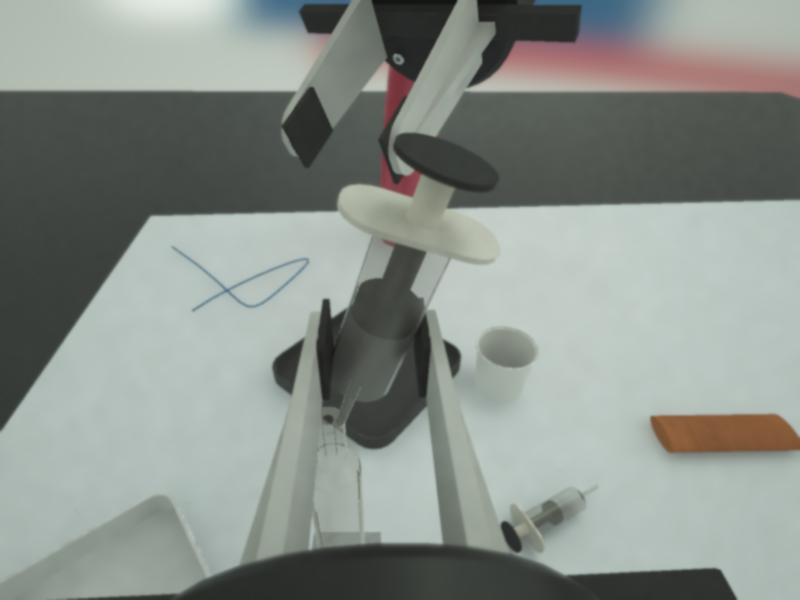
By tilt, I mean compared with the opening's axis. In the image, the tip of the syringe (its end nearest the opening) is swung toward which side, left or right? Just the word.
left
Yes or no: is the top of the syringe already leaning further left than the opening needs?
no
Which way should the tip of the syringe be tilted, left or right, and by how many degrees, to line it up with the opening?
Right, 17 degrees
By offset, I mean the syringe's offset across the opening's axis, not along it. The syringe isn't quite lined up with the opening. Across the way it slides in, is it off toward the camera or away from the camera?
toward
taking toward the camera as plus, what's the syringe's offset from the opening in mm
+5.3 mm
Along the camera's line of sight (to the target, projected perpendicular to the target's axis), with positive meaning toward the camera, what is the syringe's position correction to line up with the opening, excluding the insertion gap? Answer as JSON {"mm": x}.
{"mm": -5.3}
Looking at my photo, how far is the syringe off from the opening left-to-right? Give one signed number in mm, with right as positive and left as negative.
+4.0 mm
